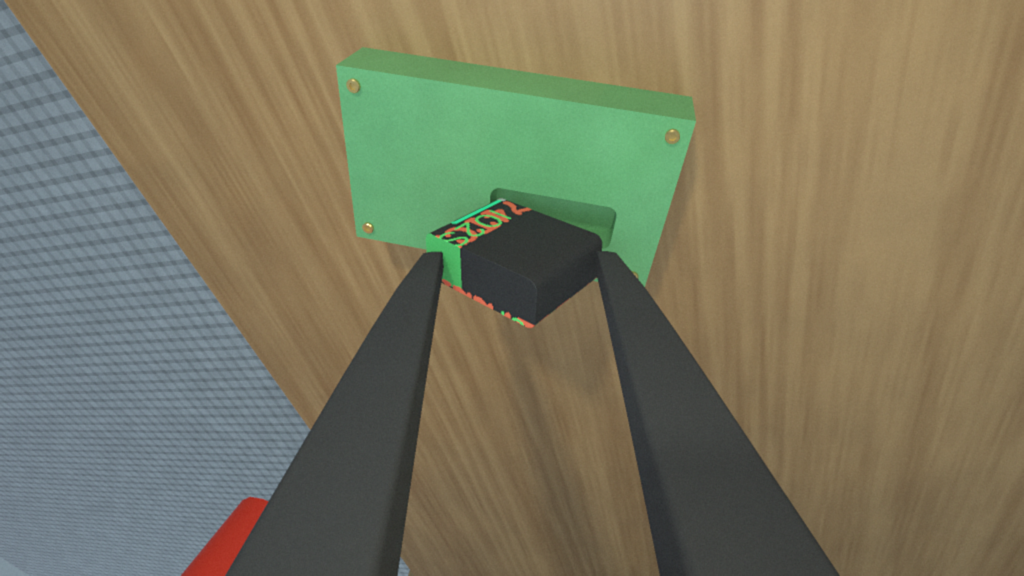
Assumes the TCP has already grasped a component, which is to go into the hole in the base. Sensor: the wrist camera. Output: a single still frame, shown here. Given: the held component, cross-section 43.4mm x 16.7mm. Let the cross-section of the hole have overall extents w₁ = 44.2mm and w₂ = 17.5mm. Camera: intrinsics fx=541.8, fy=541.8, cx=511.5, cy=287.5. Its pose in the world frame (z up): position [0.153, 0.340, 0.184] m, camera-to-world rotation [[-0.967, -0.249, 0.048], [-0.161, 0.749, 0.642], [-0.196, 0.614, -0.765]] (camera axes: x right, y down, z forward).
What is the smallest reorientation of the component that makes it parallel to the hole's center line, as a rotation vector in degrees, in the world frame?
[1, -29, 0]

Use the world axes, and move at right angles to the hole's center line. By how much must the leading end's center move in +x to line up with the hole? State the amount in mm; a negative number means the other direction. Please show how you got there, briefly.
Move right ≈ 0.1 mm, along [-1.00, 0.02, 0.00]
Move away from the camera ≈ 0.0 mm, along [0.02, 1.00, 0.00]
x: 0.1 × -1.0 + 0.0 × 0.02 = -0.1 mm
So: -0.1

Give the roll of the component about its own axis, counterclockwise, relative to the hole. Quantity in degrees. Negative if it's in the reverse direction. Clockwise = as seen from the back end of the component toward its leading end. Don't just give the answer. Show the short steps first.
Across its leading end, its midline runs from (544, 258) to (546, 214)
Matched to the hole, that would run from (542, 257) to (548, 215)
So it's rolled about 6° counterclockwise
So: 6

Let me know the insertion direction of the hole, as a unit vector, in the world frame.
[0.00, 0.00, -1.00]

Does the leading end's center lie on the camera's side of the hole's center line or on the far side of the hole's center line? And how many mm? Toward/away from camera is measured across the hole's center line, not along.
0.0 mm

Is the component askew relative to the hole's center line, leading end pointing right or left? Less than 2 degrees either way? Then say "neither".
right

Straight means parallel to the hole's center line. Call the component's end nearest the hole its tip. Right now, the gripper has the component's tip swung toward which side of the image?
Right

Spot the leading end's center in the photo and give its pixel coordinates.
(545, 237)

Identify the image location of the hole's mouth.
(550, 219)

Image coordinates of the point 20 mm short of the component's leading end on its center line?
(507, 260)

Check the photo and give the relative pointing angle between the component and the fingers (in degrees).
40

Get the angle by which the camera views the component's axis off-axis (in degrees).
44

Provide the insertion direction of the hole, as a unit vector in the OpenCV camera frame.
[0.20, -0.61, 0.76]

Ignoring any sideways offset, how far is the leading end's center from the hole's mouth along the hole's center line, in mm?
11.7 mm

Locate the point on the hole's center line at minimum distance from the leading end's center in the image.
(545, 237)

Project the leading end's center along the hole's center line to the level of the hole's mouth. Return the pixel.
(550, 219)
